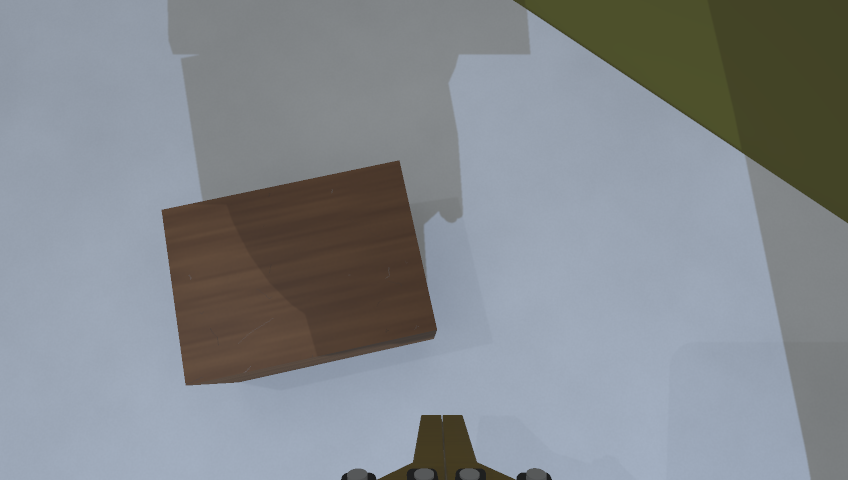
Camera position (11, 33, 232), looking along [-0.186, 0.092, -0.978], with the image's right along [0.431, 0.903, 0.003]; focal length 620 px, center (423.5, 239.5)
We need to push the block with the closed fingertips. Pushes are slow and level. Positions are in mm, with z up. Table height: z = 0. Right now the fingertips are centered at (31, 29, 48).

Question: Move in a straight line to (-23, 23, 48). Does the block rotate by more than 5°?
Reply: Yes
